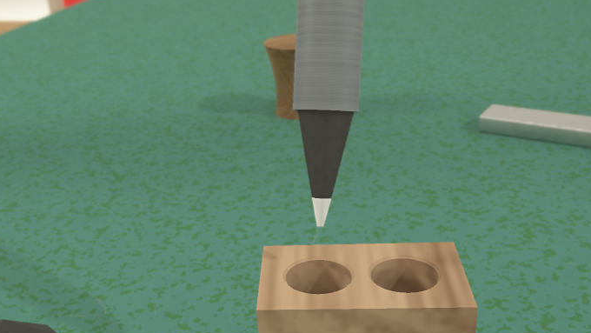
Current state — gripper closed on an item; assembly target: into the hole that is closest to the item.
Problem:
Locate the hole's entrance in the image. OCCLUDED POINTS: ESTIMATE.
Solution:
(318, 274)
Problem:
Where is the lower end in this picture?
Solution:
(320, 226)
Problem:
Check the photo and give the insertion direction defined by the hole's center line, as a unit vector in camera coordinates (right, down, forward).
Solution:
[0.07, 0.91, 0.42]
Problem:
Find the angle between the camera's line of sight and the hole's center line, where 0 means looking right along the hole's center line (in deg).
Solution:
58 degrees
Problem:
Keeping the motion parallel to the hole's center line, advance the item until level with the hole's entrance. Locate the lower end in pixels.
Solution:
(321, 266)
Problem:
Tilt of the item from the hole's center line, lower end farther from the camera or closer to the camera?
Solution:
closer
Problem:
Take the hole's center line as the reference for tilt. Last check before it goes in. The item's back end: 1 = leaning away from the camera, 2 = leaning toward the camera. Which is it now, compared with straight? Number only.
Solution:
1
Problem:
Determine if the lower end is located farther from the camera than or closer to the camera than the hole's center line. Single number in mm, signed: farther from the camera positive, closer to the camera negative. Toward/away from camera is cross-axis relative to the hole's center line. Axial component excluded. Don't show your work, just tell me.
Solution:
3
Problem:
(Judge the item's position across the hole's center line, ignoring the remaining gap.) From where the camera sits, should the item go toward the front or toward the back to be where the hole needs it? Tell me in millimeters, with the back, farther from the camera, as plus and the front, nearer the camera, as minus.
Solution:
-3 mm
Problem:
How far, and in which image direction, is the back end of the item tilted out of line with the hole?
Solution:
4° to the right
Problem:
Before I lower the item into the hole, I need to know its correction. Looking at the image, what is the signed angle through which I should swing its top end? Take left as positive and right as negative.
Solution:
4°
